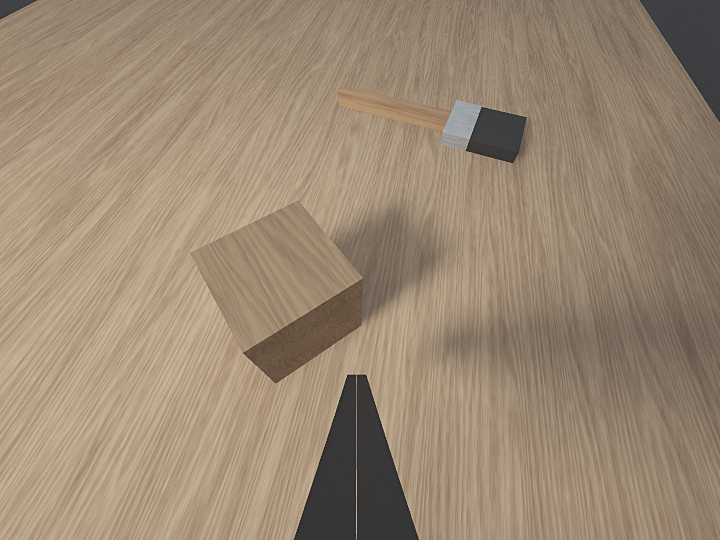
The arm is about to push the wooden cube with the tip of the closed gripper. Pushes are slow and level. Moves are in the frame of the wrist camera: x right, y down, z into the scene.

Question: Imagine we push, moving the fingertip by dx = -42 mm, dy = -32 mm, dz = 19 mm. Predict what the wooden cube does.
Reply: It slides, and turns clockwise by about 15° (seen from above).

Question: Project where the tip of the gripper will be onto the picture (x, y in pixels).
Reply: [274, 313]

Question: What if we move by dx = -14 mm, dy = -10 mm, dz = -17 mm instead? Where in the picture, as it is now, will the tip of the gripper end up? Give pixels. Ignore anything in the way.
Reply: [320, 381]

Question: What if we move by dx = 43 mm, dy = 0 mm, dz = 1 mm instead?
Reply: [452, 389]

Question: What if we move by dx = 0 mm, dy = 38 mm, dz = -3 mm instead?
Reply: [356, 479]

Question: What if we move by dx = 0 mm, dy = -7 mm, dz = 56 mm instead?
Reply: [357, 344]

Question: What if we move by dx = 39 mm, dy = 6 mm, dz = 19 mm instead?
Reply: [433, 387]

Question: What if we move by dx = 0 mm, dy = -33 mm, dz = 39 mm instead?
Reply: [357, 305]

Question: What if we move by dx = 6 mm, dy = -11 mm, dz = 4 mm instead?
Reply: [368, 363]

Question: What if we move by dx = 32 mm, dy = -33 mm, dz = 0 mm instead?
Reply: [428, 315]
